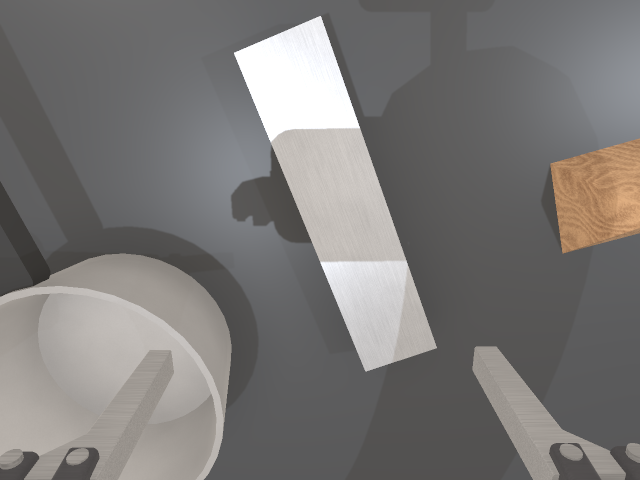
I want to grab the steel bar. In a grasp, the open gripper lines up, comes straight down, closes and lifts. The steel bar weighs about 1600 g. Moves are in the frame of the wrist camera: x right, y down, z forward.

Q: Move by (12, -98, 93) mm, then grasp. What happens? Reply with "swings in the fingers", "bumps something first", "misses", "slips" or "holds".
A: swings in the fingers
